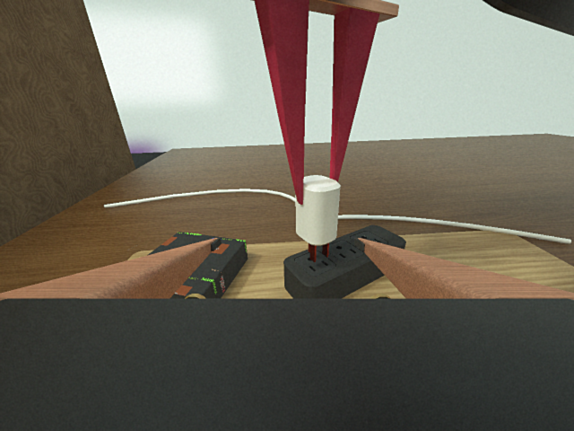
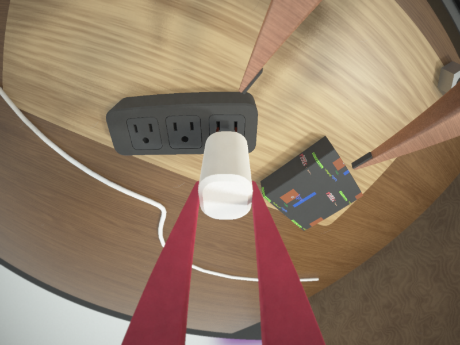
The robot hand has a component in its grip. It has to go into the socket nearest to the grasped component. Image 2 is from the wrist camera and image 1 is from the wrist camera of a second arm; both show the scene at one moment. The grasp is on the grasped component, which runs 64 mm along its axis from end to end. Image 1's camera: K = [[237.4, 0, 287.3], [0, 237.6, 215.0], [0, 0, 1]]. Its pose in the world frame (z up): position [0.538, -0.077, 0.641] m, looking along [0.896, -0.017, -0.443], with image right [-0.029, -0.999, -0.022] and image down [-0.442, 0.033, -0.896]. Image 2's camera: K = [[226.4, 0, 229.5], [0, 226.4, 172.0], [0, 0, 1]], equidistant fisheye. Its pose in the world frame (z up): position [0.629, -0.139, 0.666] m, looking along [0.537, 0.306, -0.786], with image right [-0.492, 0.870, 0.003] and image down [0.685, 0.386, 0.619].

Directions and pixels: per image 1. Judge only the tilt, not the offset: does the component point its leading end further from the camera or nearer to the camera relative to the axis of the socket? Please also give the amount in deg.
0 deg

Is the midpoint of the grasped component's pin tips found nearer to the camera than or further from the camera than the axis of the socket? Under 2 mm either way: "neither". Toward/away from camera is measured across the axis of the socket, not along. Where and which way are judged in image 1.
neither

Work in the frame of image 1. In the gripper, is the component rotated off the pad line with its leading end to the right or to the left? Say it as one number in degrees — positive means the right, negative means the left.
0
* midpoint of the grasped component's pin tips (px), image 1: (315,254)
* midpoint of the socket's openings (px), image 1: (314,262)
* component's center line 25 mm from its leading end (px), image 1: (316,228)
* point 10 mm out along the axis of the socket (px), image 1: (315,252)
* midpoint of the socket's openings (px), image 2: (227,132)
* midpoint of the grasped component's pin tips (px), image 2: (226,137)
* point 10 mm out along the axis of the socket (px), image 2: (226,138)
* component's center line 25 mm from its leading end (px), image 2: (226,157)
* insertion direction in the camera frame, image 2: [0.00, -0.62, 0.79]
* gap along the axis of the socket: 7.6 mm
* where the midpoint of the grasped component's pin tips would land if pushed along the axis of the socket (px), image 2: (226,132)
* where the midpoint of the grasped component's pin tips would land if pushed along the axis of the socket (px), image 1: (314,262)

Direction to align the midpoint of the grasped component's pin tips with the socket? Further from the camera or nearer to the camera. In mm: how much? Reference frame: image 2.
0.1 mm nearer
